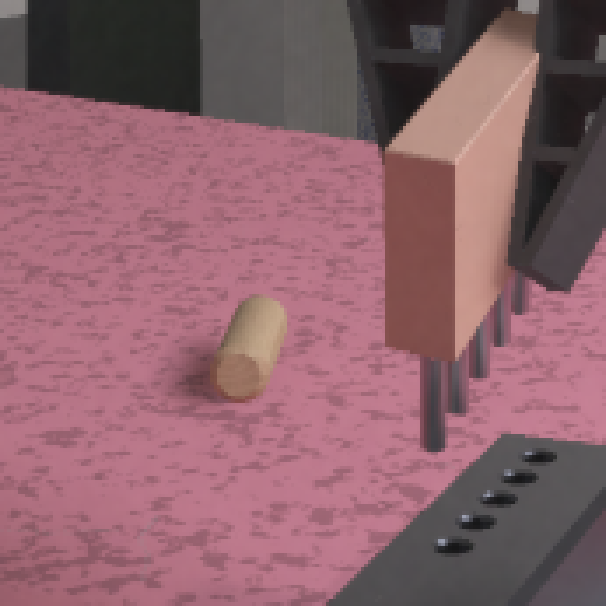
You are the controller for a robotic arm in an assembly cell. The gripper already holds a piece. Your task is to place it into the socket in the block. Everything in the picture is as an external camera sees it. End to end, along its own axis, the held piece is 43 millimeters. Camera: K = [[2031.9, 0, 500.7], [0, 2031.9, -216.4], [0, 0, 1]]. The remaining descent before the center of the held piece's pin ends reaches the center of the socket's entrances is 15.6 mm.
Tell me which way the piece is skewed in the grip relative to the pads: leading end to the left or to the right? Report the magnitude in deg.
6° left

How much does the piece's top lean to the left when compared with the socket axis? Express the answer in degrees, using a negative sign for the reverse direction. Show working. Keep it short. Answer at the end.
Leading end at (479, 373)
30 mm back along its center line: (480, 172)
If it were straight, that would be at (477, 146)
The difference has a component of 3.7 px to the right
At about 7.75 px/mm, that's 3.7 / 7.75 = 0.5 mm
Its top leans asin(0.5 / 30) = 1° that way, so its leading end points to the left
=> -1

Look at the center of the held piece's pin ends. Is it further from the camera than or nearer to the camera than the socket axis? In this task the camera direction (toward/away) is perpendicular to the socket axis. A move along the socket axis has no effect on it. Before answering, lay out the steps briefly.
Leading end at (479, 373), socket at (498, 499)
Gap along the axis ≈ 15.6 mm
Pushed straight in, it lands at (480, 490)
Its miss has a component of 8.8 px further from the camera
Scale that way ≈ 2.91 px/mm
Offset = 8.8 / 2.91 = 3.0 mm
=> further

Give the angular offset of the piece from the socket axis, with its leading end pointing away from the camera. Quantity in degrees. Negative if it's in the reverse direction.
17

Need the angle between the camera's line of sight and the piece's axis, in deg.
55

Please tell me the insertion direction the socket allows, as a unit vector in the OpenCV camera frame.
[0.01, 1.00, 0.03]

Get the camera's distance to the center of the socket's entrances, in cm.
28.1 cm
